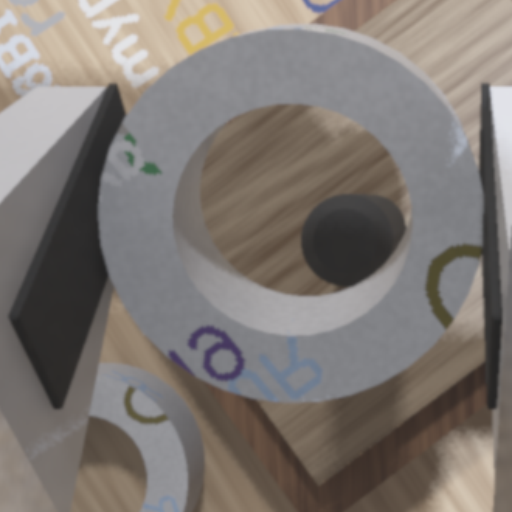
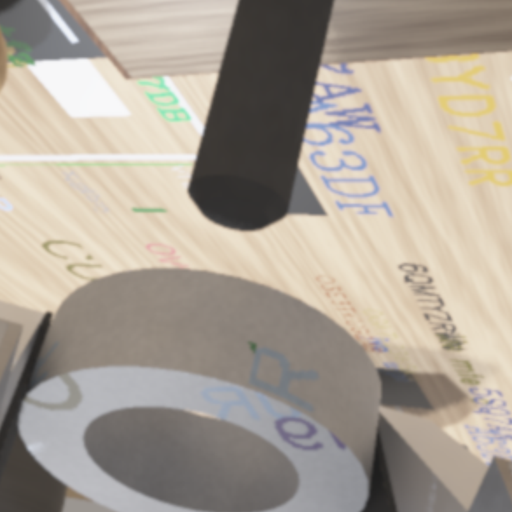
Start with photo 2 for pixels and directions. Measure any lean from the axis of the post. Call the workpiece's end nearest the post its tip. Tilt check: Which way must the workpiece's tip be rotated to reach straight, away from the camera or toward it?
The tip must be rotated 13° toward the camera.
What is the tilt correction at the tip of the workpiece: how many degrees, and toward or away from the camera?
13° toward the camera
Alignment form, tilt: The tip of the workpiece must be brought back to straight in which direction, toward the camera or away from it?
The tip must be brought back 13° toward the camera.
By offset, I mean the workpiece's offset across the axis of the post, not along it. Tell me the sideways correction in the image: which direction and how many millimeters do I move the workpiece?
Left, 1.8 mm
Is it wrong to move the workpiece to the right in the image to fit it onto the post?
Yes
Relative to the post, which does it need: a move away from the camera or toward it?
toward
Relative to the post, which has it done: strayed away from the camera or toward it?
away
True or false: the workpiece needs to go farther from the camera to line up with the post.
False
